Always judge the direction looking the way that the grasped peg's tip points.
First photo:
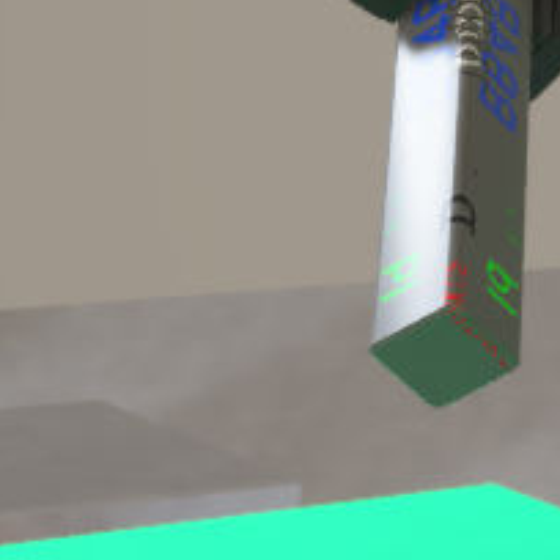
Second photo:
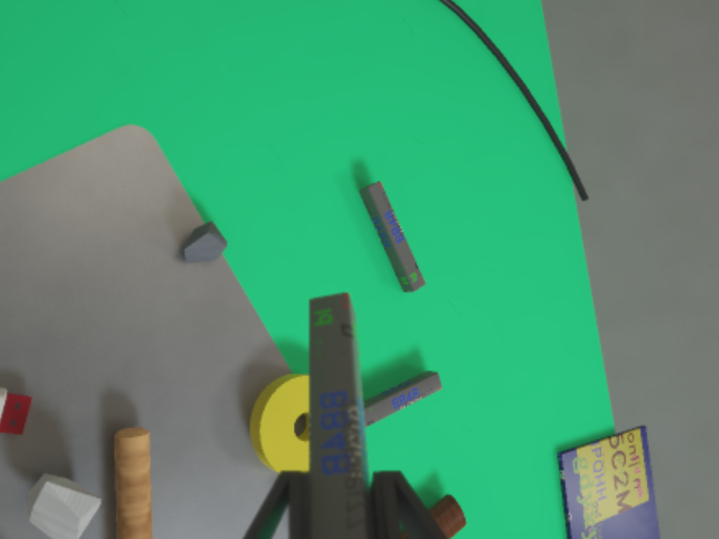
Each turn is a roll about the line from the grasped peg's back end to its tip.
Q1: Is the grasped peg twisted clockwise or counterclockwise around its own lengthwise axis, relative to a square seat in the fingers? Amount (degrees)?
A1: Counterclockwise, 15°
